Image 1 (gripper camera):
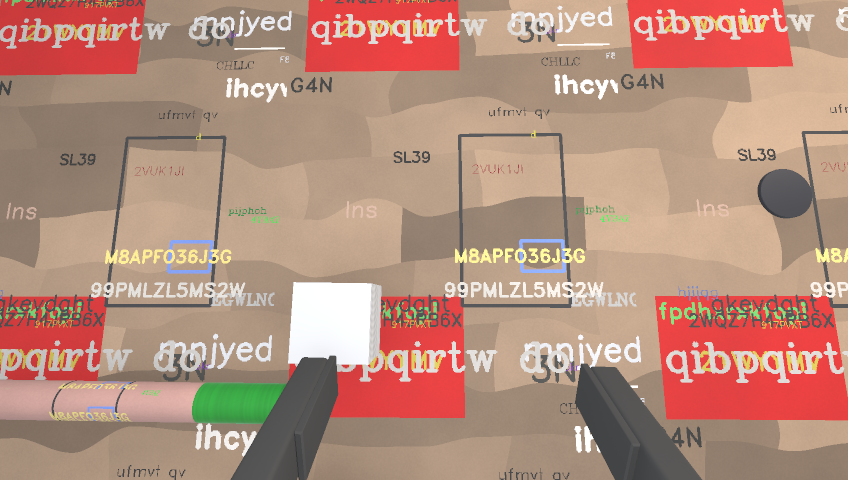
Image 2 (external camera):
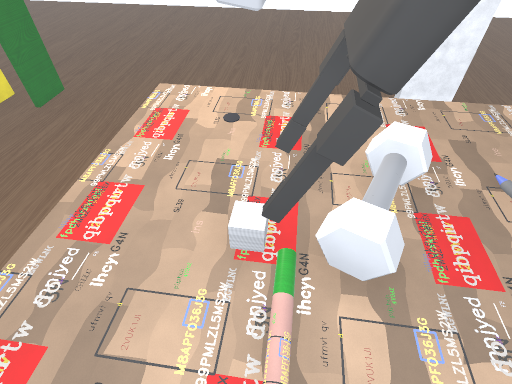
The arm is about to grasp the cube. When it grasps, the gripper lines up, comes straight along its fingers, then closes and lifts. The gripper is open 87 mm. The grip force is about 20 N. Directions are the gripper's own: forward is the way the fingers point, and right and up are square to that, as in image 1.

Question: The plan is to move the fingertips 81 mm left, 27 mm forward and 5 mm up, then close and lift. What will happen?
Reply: A finger hits the cube on the way in.

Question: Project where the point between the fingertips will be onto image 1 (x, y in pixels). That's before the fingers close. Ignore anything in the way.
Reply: (265, 323)
